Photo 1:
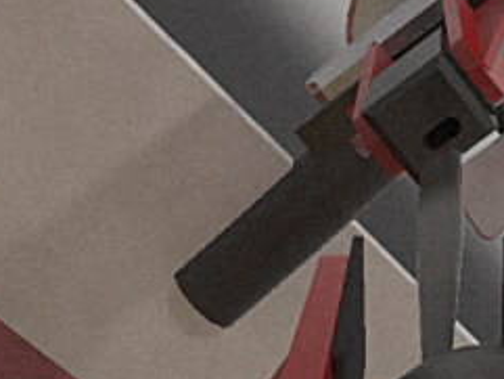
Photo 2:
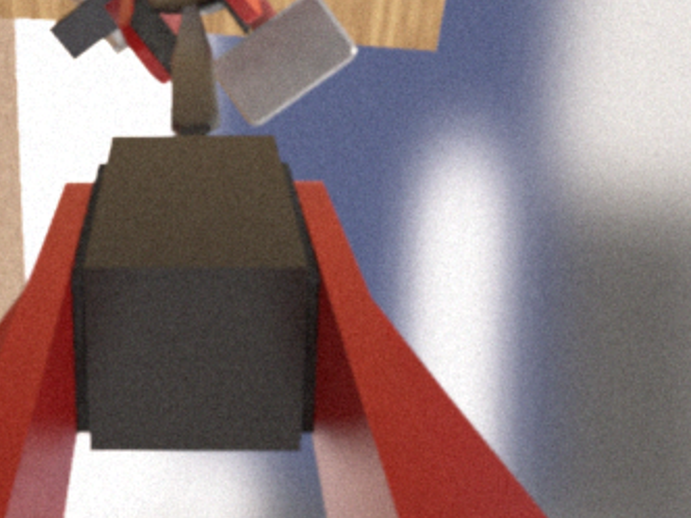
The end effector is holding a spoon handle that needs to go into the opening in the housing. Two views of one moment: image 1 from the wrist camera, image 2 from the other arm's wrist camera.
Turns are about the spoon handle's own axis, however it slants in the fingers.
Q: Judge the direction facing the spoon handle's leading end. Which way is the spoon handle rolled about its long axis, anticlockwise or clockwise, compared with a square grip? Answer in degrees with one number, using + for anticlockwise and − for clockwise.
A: -27.9
